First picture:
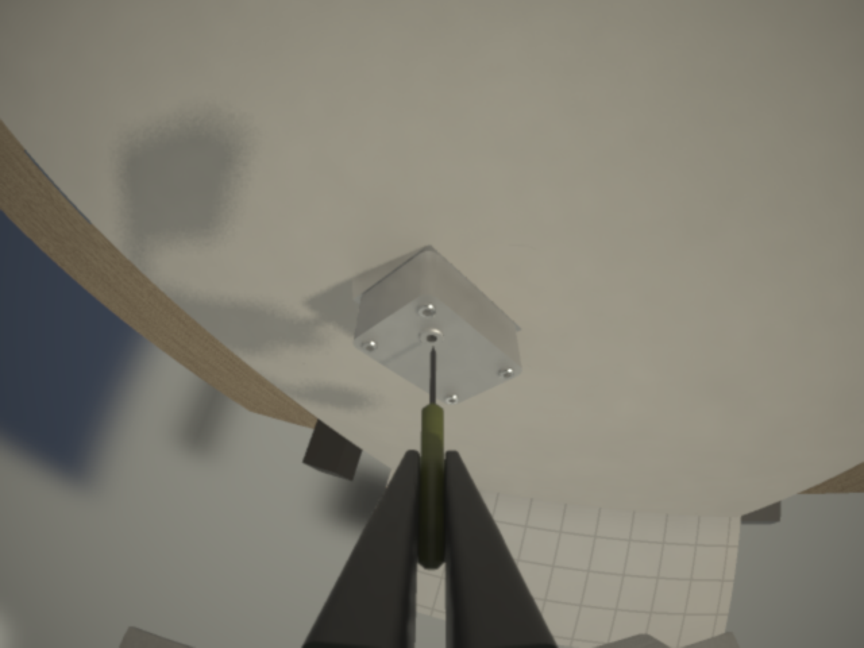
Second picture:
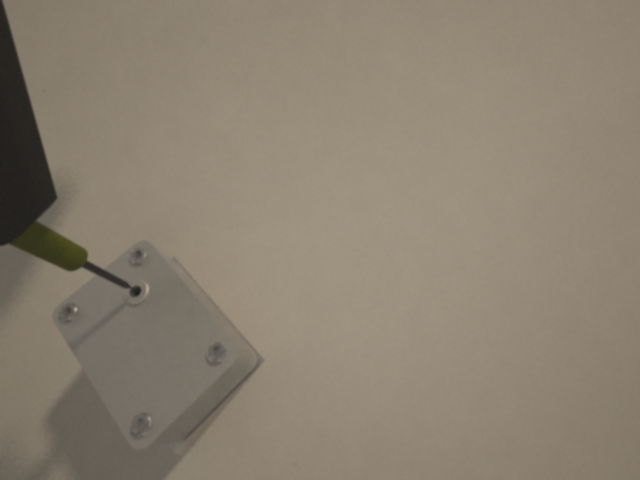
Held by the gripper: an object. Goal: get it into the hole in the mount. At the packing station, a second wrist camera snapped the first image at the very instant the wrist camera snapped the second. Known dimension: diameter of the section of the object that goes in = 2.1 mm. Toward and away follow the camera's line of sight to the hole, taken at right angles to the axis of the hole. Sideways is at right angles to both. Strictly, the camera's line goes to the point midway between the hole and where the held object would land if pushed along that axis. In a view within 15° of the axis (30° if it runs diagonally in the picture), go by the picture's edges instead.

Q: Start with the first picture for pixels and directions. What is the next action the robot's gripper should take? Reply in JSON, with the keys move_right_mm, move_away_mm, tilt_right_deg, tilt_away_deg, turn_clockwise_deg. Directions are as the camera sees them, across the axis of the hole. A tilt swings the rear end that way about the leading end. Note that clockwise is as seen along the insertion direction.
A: {"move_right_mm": -0.6, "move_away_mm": 0.1, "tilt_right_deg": 0, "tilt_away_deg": 0, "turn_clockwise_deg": 0}
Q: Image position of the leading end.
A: [433, 346]
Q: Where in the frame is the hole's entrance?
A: [431, 338]
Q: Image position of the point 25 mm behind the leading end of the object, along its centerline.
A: [432, 411]
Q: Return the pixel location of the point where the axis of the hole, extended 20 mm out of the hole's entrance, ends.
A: [430, 388]
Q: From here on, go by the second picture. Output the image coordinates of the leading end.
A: [131, 288]
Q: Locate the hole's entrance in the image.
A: [135, 291]
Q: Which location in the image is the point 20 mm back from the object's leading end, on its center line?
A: [88, 265]
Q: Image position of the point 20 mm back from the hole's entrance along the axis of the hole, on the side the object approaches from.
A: [94, 270]
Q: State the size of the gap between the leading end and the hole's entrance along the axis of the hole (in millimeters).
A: 3.3
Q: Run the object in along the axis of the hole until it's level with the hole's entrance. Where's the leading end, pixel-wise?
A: [137, 291]
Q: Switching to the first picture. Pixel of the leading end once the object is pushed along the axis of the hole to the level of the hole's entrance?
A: [433, 338]
